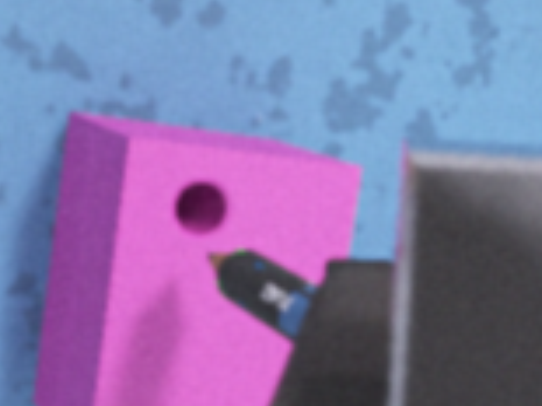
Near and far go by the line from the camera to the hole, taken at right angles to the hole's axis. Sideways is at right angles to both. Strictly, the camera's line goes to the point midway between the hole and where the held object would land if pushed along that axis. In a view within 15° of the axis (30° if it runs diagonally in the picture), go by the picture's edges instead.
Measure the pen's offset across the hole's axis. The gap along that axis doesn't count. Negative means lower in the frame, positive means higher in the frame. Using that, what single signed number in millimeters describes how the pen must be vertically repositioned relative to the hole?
+7.0 mm
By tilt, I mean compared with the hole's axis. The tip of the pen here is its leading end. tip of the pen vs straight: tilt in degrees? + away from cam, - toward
-4°
